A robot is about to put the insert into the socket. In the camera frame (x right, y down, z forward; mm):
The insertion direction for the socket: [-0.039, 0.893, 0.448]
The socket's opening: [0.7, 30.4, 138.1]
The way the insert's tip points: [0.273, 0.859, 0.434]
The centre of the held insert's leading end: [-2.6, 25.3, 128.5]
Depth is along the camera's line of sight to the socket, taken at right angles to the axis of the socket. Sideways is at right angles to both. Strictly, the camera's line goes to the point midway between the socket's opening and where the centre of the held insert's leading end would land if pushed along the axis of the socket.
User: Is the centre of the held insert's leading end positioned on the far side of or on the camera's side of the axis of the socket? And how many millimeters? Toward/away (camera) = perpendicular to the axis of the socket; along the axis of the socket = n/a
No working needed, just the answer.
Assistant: Camera's side, 6.4 mm
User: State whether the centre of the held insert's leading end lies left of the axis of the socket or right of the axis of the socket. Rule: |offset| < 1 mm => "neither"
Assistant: Left
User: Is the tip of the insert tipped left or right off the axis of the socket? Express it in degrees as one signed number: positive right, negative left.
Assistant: +18
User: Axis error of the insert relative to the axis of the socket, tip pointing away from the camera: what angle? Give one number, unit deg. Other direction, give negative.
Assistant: +1
